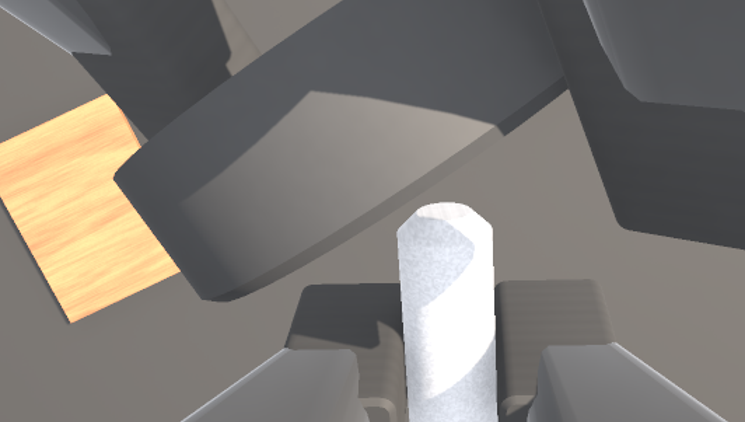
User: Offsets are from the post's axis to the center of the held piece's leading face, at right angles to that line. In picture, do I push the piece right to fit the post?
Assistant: Yes

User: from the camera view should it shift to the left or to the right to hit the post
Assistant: to the right

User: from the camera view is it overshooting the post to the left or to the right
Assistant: to the left

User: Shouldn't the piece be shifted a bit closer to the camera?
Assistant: No

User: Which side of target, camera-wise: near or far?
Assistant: Near.

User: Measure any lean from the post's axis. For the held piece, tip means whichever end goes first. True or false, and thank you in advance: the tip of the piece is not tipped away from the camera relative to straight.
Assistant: True

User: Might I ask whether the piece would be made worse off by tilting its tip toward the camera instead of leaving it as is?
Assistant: Yes

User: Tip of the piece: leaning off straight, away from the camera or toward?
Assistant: Toward

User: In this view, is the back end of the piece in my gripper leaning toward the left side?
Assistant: Yes
